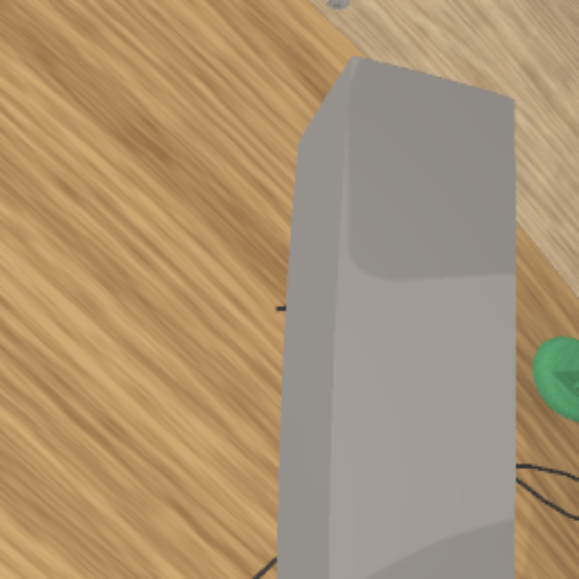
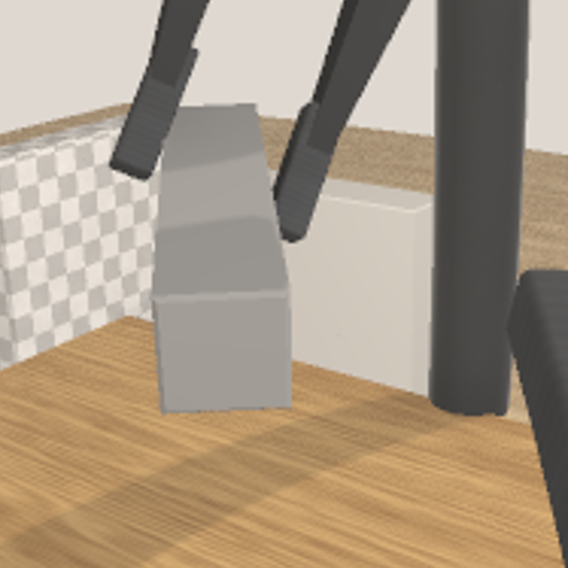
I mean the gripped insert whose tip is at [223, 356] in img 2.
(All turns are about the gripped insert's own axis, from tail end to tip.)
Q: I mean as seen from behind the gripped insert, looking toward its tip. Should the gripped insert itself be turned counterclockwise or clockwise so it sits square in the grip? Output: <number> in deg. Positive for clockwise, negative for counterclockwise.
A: -27

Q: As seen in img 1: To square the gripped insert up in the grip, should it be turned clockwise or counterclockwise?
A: counterclockwise

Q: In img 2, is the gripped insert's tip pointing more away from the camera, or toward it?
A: toward
